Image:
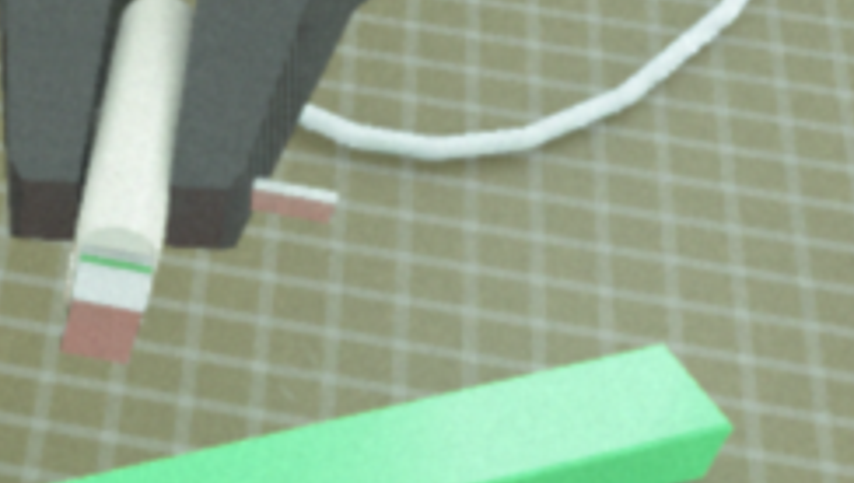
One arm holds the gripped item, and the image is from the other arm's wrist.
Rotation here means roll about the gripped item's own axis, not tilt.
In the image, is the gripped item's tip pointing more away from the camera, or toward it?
toward
